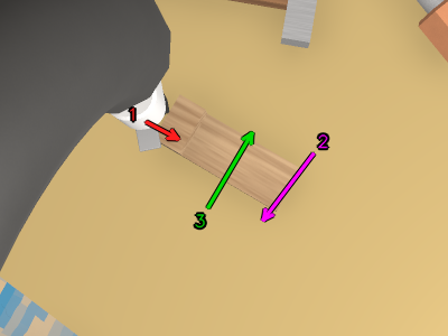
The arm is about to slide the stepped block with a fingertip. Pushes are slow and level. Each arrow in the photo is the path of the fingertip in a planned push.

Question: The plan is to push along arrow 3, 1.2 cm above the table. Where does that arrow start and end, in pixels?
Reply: From (208, 207) to (251, 133)

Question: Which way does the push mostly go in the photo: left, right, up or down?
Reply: up

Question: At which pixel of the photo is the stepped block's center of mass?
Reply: (216, 147)

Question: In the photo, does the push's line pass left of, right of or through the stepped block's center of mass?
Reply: Right of it

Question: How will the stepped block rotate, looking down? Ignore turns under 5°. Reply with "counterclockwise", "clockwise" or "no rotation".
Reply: counterclockwise
